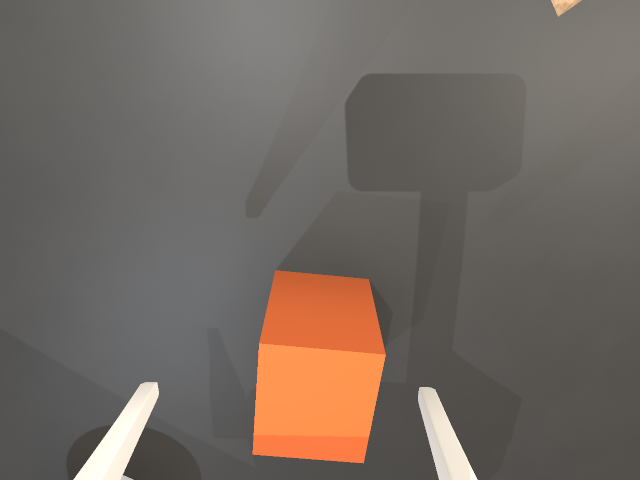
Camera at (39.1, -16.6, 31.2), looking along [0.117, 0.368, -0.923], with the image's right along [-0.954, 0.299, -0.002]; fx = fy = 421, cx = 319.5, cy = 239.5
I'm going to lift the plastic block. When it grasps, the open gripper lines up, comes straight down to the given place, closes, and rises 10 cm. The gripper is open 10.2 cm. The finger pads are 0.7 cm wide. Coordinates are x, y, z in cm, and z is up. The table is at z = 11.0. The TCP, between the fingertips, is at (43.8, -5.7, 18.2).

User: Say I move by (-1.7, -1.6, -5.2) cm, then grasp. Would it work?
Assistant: No.
